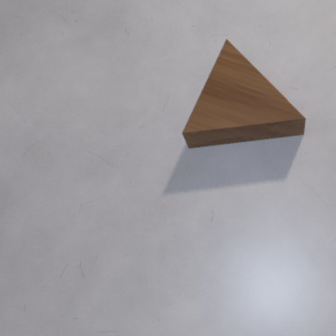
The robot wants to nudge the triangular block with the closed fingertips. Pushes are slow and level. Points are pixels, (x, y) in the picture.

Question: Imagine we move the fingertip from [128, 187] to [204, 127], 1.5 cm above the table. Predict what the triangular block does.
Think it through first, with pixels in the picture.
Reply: In the picture, it goes mostly right.
The center of mass is at [239, 104].
The push's line passes through the center of mass.
Pushing right, through the center of mass, slides it with almost no turn.
Answer: It slides along with almost no turn.
